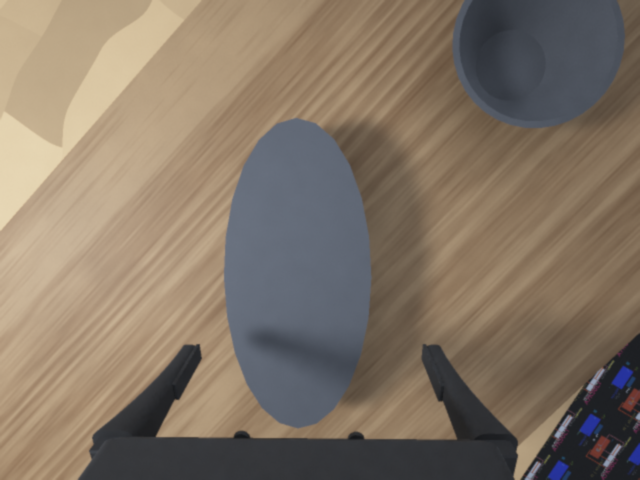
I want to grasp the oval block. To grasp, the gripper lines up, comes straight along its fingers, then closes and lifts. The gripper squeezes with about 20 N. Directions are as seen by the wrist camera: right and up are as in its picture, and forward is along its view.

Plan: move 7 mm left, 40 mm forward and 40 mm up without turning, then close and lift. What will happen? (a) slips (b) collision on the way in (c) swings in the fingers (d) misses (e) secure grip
e

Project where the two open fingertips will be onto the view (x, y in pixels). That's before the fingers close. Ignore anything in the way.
[212, 261] and [388, 260]

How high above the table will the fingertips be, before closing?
13 mm
